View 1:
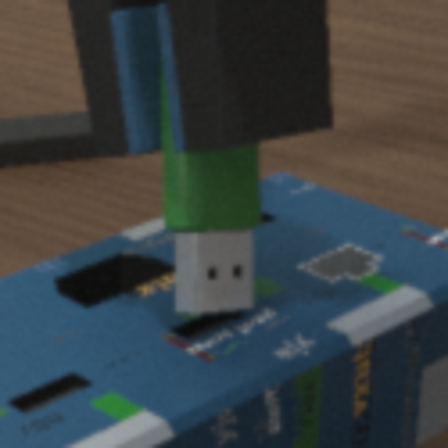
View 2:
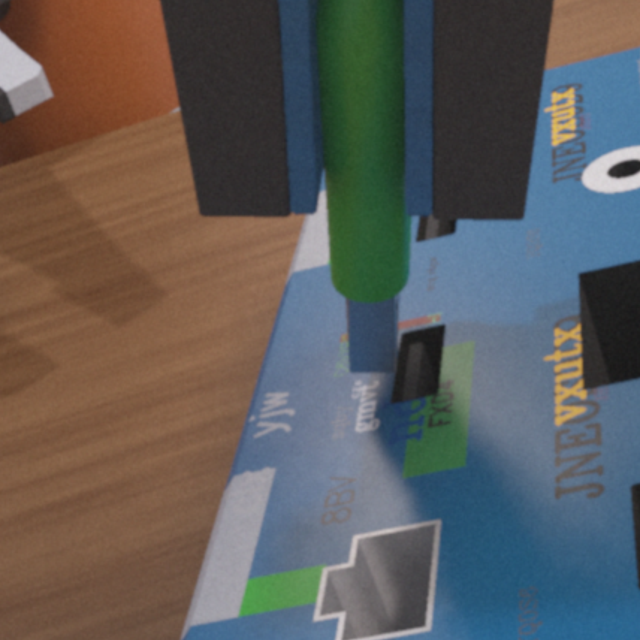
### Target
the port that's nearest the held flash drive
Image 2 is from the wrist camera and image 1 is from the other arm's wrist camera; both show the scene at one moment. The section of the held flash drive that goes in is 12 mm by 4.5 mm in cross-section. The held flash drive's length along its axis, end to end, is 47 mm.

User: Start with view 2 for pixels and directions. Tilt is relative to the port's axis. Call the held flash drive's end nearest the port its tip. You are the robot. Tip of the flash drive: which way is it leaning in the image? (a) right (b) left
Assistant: b
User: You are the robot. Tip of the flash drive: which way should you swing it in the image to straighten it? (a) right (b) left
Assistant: a
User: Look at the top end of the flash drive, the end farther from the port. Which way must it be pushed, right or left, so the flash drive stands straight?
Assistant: Left
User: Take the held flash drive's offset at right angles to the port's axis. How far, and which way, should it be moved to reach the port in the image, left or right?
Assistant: 2.8 mm right
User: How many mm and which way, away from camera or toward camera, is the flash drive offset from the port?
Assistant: 2.7 mm away from the camera.
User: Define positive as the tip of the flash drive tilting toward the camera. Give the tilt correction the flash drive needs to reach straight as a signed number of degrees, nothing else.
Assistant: 19
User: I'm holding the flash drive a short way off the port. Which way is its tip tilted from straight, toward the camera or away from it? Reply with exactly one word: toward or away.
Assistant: away
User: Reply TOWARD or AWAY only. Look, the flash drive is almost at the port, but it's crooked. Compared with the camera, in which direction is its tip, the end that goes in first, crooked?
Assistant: AWAY
